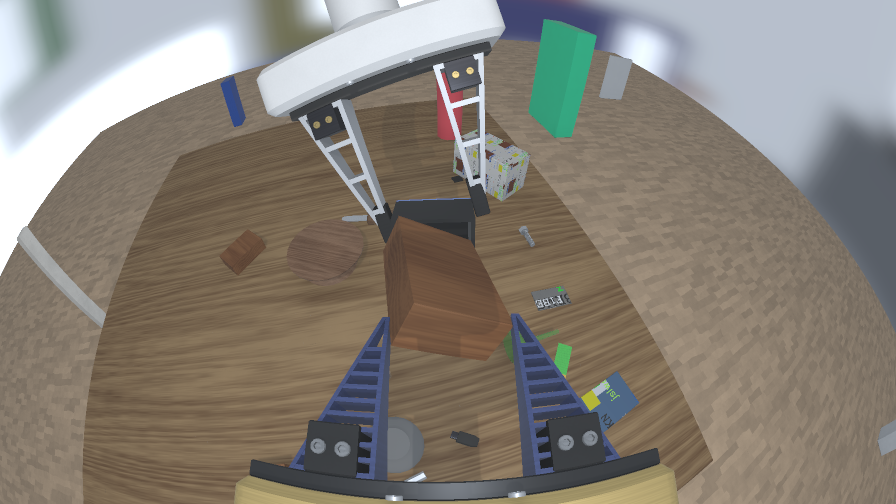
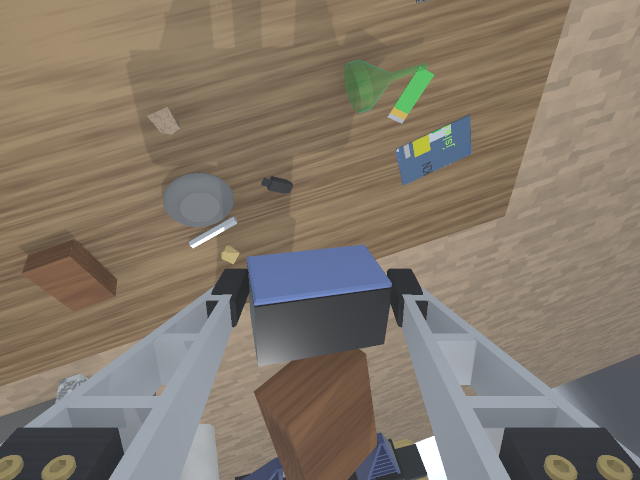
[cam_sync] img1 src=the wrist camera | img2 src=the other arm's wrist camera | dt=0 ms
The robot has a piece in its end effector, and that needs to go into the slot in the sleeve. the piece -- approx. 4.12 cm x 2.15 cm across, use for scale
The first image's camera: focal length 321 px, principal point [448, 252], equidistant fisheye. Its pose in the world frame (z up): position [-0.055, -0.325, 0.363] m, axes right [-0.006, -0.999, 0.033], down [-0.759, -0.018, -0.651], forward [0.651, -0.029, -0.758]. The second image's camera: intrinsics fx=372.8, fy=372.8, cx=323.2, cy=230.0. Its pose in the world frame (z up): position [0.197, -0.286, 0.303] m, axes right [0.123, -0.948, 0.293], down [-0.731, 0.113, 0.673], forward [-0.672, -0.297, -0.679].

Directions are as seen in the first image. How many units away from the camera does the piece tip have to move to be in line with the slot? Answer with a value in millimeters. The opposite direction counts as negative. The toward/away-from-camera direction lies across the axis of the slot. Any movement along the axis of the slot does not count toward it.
+6.5
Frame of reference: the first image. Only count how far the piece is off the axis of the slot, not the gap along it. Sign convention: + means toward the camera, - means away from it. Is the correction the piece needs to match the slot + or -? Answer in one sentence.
The correction is -.
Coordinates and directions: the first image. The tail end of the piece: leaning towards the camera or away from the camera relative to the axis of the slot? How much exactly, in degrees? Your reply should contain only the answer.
2° towards
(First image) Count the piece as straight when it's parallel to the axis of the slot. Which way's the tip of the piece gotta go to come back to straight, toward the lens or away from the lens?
Toward
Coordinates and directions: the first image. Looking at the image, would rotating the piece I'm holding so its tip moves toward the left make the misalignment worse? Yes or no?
Yes
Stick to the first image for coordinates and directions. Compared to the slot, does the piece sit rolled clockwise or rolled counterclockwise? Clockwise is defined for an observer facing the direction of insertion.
clockwise
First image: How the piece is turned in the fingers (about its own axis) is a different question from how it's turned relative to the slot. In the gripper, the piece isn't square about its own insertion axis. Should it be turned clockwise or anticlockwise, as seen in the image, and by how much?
anticlockwise, 28°
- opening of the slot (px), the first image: [433, 240]
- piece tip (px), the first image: [427, 245]
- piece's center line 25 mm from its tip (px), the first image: [435, 273]
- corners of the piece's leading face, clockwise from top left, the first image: [398, 215], [470, 239], [452, 271], [383, 250]
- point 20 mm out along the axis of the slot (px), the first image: [432, 260]
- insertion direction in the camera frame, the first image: [-0.01, -0.56, 0.83]
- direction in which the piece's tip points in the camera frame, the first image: [-0.20, -0.53, 0.82]
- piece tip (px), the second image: [311, 371]
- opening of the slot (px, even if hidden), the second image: [314, 329]
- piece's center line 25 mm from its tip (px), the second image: [320, 410]
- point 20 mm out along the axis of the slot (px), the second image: [313, 365]
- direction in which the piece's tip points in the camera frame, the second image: [-0.15, -0.86, -0.49]
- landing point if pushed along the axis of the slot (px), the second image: [312, 342]
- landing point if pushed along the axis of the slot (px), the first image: [428, 230]
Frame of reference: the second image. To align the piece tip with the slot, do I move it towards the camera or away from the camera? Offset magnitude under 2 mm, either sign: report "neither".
away
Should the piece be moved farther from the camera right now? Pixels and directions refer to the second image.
Yes
